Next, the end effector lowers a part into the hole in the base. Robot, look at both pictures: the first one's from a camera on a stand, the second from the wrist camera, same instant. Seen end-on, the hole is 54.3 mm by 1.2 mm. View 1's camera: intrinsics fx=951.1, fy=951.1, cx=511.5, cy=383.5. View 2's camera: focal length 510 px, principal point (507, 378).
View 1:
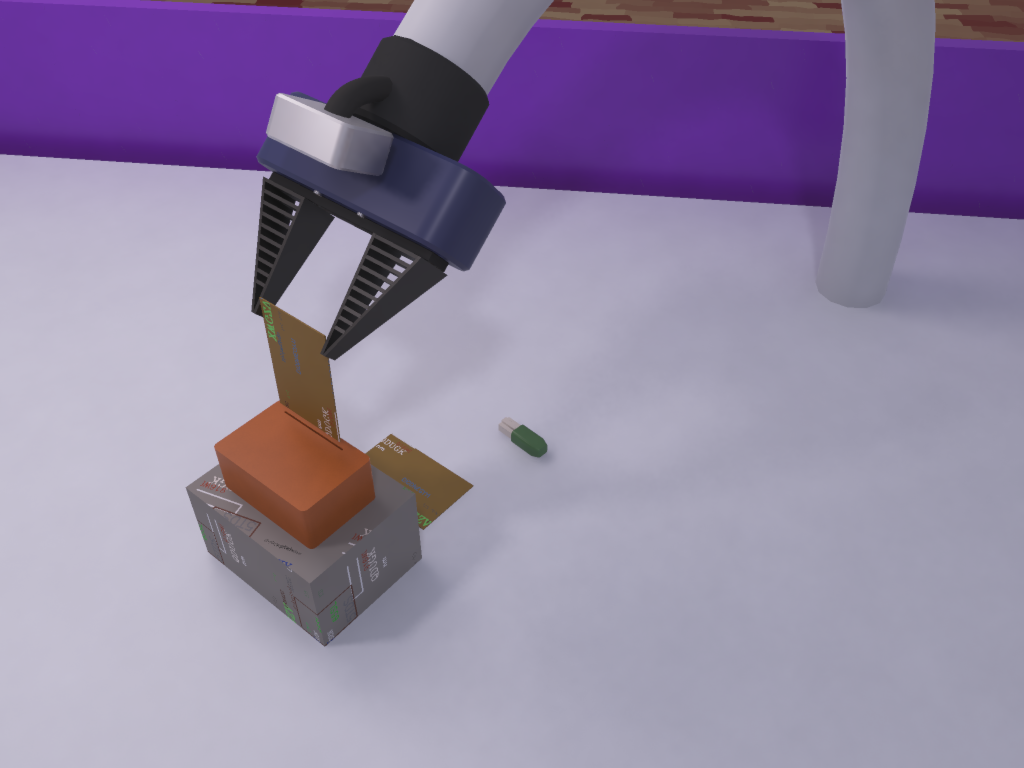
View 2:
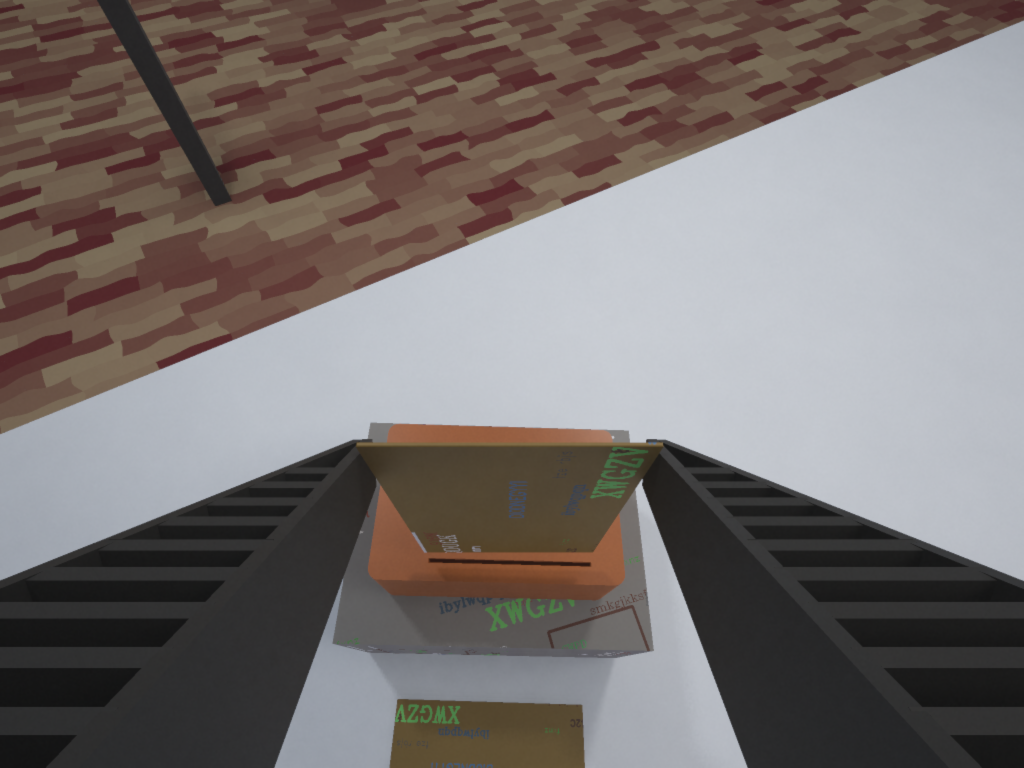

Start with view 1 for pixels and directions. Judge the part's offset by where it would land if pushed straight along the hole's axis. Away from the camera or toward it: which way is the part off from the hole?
toward
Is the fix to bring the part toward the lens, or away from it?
Away from the lens, 1.6 mm.
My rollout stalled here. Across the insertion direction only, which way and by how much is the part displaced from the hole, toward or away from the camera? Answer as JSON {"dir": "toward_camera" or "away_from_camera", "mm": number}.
{"dir": "toward_camera", "mm": 1.6}
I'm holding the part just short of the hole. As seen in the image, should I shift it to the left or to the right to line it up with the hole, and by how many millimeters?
To the right, 1.0 mm
